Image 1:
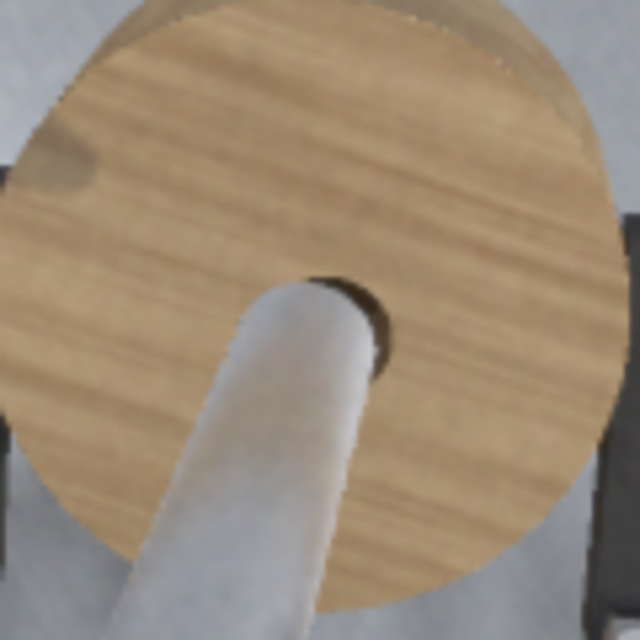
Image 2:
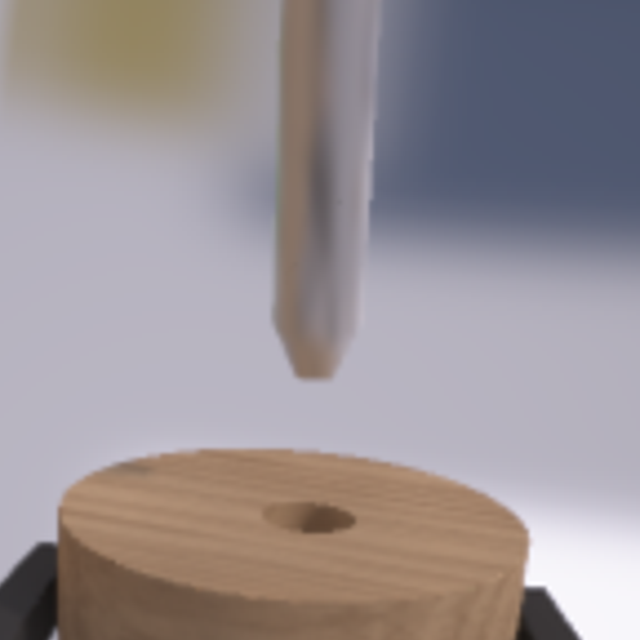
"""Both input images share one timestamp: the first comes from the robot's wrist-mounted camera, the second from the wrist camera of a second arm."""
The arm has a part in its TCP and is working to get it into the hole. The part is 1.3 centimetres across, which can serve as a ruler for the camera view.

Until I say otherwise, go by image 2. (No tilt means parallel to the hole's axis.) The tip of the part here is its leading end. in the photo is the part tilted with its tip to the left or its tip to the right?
right

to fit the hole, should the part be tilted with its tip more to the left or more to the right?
left

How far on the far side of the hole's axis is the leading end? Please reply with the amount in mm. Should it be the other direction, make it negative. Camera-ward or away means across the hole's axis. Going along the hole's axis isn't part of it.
8.7

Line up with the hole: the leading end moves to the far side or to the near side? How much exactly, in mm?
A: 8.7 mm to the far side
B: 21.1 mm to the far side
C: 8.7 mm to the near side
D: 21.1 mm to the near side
C
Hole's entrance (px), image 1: (327, 338)
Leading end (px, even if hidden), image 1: (314, 320)
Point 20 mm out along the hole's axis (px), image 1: (314, 413)
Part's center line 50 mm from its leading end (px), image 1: (234, 559)
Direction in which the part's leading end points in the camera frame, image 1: [0.04, -0.22, 0.97]
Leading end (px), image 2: (315, 376)
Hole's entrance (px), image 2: (308, 517)
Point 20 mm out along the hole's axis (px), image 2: (320, 378)
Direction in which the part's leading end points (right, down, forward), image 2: [0.00, 0.93, 0.37]
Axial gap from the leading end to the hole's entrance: 18.5 mm
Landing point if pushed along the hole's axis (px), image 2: (304, 498)
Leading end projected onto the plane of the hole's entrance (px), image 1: (326, 258)
